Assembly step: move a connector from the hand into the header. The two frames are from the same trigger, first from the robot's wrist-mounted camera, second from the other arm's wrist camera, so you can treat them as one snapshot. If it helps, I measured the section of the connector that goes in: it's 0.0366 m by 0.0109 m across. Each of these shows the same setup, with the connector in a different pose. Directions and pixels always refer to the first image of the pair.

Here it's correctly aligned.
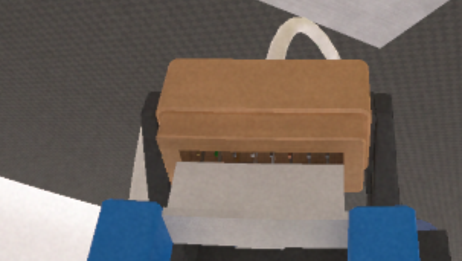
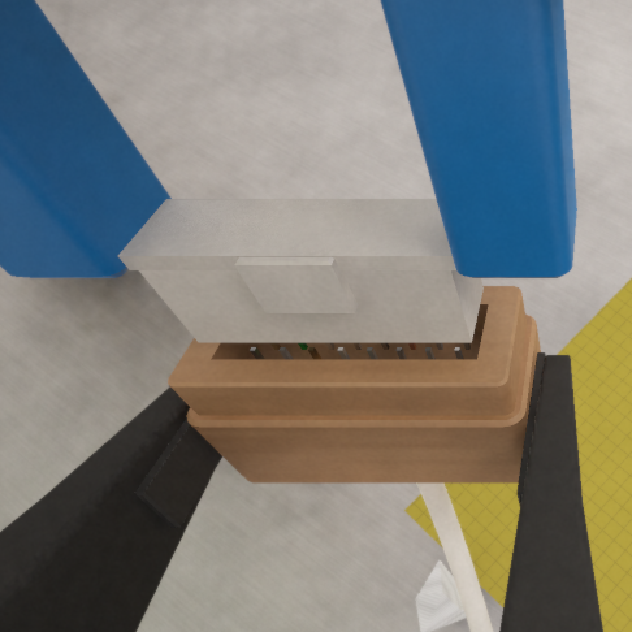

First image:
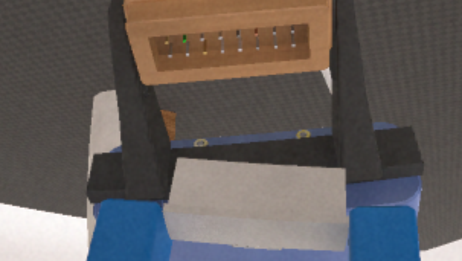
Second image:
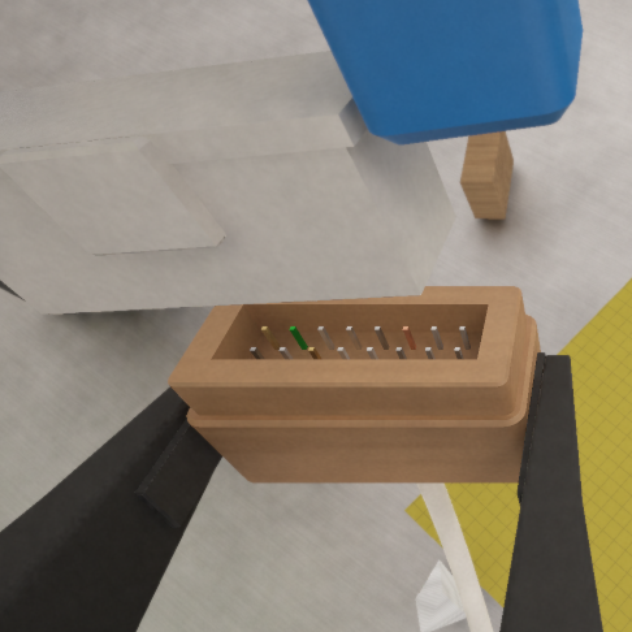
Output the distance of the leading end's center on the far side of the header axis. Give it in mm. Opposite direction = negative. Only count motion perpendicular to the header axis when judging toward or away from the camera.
17
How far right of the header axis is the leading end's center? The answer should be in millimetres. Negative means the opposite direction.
6
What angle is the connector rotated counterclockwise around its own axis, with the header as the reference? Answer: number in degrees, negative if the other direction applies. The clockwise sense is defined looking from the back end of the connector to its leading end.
-5
